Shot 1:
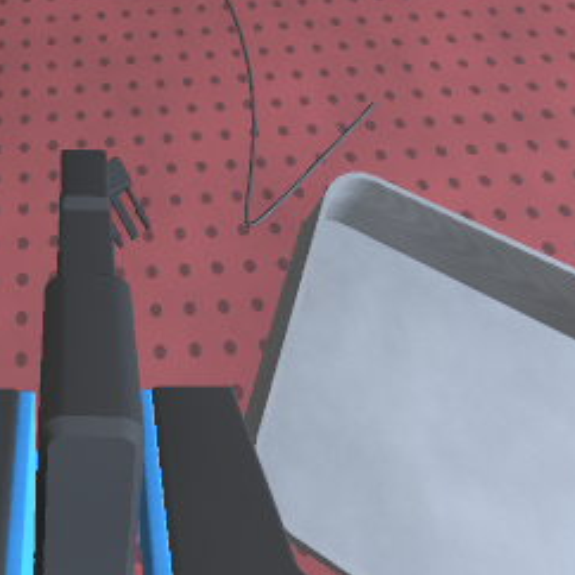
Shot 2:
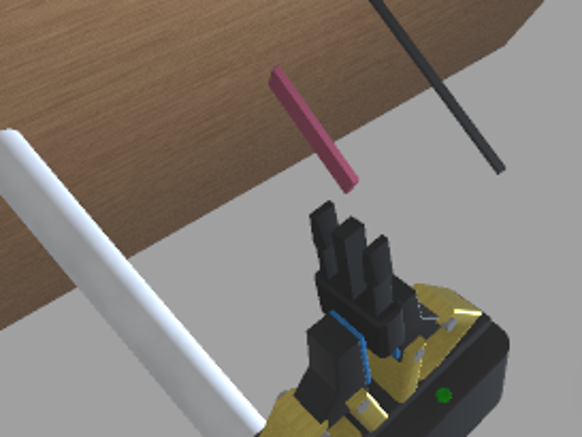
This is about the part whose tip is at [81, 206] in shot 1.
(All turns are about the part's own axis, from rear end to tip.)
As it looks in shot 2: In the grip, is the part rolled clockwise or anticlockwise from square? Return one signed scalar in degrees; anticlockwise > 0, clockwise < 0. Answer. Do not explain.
3
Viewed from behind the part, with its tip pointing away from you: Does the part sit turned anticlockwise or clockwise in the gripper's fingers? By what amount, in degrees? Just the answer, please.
Clockwise, 3°
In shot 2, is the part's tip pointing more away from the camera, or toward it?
Toward
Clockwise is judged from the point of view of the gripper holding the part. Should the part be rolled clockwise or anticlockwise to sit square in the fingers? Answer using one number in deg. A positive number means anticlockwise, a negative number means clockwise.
3
